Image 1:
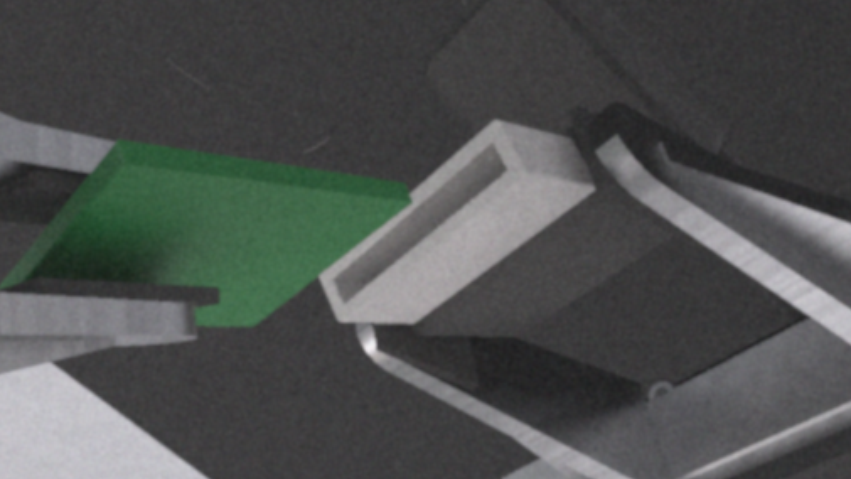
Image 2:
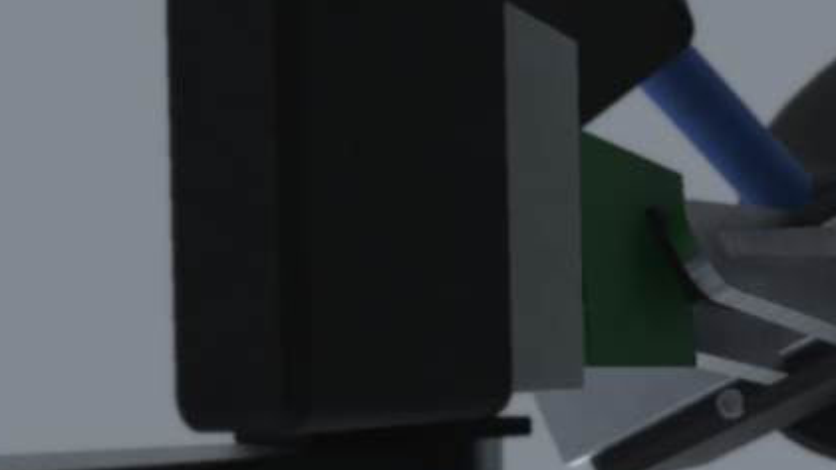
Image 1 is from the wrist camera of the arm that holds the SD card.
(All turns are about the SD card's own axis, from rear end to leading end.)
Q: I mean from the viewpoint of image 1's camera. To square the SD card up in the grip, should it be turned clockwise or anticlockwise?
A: Clockwise

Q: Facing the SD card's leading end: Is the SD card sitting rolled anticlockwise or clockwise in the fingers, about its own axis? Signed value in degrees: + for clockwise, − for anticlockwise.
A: 22

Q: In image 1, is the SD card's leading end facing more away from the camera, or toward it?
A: Away

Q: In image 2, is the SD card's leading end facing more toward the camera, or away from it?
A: Toward

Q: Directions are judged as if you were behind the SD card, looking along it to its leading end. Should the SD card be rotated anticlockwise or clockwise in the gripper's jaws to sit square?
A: Clockwise

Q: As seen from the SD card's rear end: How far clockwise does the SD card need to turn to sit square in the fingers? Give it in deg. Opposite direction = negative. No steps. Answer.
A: 22
